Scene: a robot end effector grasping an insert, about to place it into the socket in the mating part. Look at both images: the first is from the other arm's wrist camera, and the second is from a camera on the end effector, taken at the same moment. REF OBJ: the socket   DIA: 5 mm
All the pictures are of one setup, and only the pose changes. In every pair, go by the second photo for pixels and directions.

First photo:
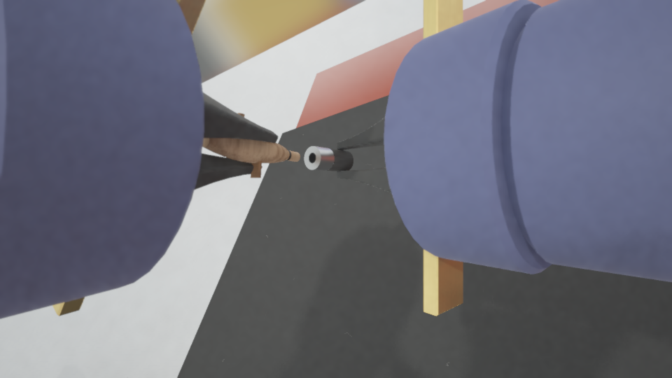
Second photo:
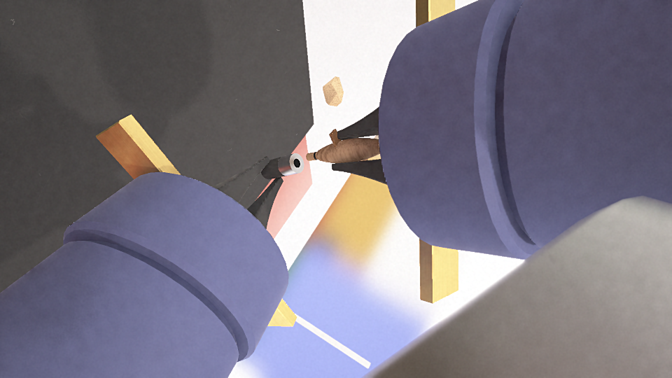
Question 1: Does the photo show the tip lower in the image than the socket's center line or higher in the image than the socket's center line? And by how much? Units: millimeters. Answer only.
1.7 mm higher
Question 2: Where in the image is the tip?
(308, 157)

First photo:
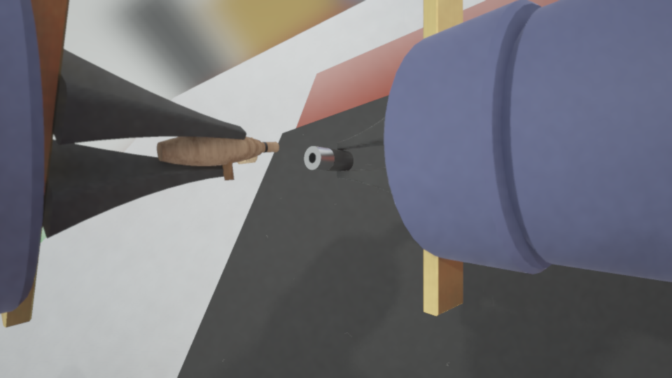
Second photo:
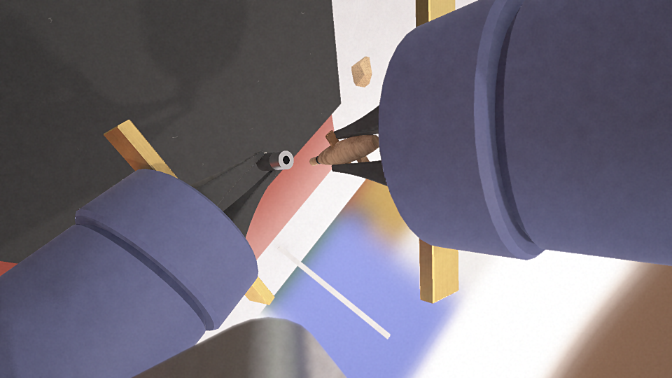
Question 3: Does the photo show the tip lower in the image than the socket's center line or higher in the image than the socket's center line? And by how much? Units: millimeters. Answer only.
2.5 mm lower
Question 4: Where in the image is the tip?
(312, 162)

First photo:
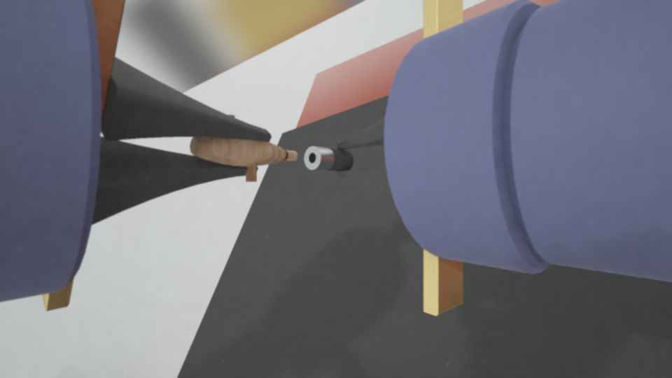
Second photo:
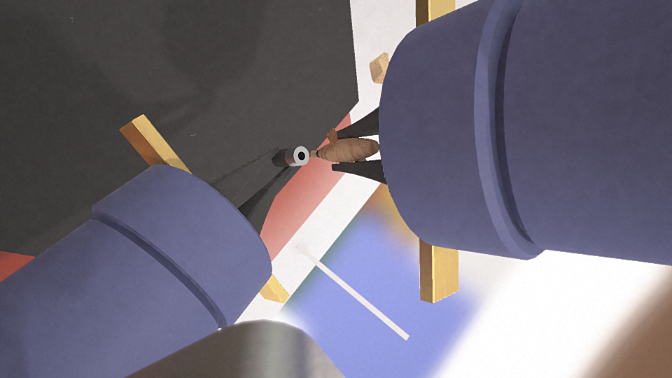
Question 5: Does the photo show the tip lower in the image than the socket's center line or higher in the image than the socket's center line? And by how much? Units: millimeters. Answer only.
0.0 mm
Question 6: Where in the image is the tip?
(313, 154)
